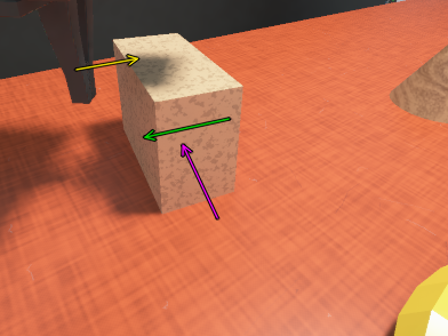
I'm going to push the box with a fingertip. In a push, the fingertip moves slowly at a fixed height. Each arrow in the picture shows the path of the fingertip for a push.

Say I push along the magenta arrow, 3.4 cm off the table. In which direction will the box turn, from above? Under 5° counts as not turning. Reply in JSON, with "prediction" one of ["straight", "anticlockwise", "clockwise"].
{"prediction": "straight"}
